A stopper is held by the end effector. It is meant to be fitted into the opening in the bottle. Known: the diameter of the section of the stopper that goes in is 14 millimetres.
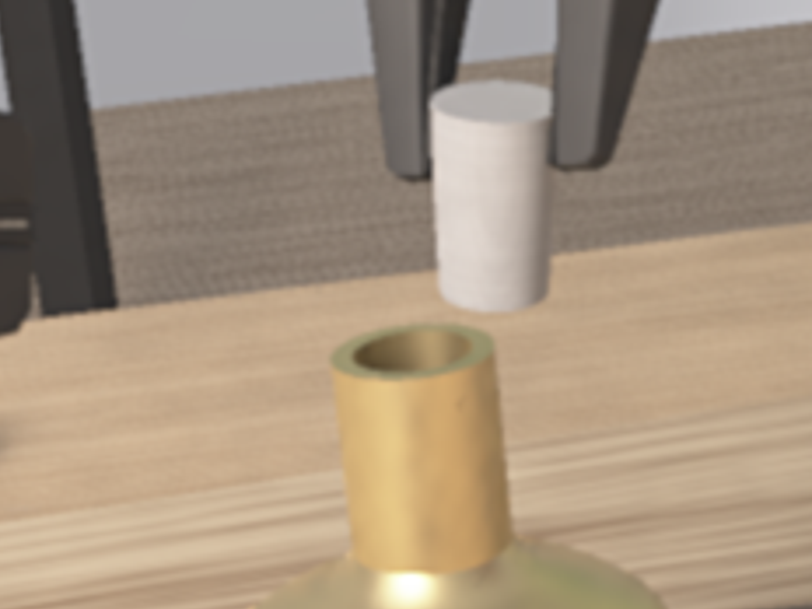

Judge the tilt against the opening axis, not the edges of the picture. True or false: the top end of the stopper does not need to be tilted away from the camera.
False
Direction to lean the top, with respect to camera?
Away from the camera.
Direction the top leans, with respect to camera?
Toward the camera.
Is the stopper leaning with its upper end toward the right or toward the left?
Its upper end is leaning toward the right.
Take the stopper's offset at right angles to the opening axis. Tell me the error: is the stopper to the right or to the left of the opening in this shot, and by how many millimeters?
To the right, 10 millimeters
